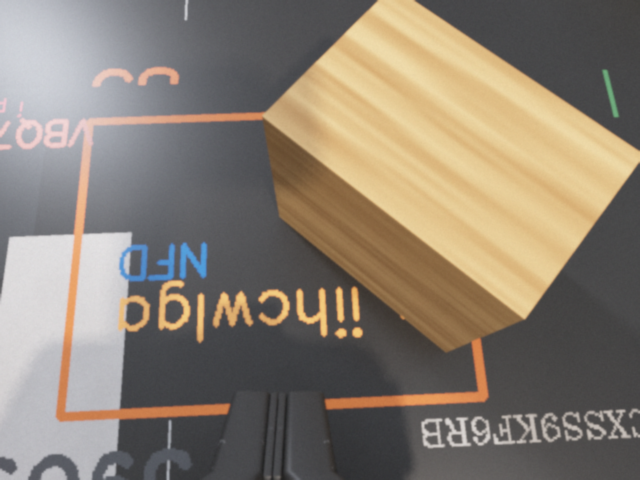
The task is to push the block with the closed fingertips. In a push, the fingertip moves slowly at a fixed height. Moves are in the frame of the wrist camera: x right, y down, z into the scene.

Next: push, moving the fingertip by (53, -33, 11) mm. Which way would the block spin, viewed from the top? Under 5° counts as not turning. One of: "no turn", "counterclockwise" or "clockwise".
counterclockwise
